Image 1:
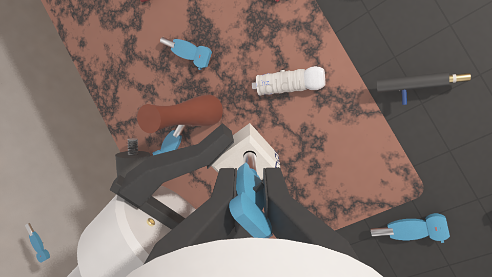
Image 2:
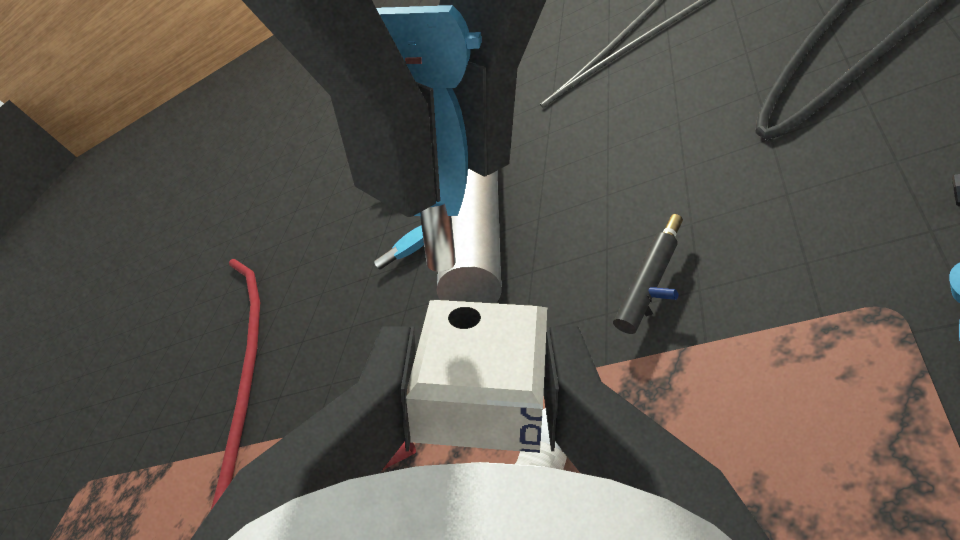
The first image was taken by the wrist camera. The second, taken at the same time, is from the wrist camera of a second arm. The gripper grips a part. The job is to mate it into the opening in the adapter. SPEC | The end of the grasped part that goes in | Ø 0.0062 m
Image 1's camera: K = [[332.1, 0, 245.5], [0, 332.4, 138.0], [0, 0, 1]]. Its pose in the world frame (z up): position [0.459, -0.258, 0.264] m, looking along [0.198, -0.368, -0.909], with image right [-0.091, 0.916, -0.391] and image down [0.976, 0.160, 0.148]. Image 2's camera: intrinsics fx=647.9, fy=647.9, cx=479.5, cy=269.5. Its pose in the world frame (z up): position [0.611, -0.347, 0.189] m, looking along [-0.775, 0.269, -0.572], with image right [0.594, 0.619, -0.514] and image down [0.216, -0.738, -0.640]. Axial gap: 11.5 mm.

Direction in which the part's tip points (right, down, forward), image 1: [0.00, -0.43, 0.90]
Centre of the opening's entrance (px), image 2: (464, 317)
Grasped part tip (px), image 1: (249, 157)
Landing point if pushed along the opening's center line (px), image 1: (249, 145)
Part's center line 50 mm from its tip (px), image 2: (412, 16)
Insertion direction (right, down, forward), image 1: [0.00, -0.49, 0.87]
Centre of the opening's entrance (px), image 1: (249, 156)
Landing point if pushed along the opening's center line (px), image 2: (444, 304)
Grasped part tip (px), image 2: (441, 263)
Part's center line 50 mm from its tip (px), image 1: (251, 225)
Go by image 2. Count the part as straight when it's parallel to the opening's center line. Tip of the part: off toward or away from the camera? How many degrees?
Toward, 3°
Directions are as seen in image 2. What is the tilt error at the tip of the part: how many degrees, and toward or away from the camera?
3° toward the camera
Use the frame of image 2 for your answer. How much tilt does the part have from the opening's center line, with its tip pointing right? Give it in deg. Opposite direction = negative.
2
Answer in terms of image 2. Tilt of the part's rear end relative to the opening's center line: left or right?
Left
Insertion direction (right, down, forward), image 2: [0.02, 0.78, 0.62]
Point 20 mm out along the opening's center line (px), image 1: (250, 178)
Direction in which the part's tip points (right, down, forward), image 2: [0.06, 0.81, 0.59]
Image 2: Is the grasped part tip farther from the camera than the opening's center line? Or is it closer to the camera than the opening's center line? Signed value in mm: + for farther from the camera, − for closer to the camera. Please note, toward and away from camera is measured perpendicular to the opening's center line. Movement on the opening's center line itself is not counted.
4.8
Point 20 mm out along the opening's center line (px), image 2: (461, 242)
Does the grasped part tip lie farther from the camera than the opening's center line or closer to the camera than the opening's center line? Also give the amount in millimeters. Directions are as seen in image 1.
Closer, 6.4 mm
